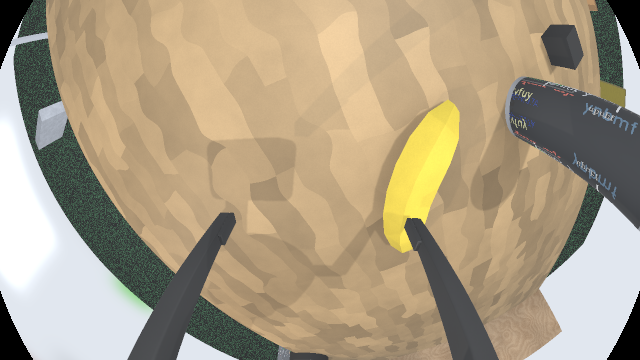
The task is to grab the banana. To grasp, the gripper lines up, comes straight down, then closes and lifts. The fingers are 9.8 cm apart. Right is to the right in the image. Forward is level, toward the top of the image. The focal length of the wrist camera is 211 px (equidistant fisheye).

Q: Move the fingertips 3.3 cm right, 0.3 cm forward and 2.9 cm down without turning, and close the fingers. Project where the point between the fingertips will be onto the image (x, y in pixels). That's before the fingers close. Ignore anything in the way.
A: (370, 190)

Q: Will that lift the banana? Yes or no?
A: Yes

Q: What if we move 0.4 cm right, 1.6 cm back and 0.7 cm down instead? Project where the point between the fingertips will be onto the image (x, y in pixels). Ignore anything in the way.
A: (327, 234)

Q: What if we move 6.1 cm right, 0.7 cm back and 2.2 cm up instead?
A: (433, 255)
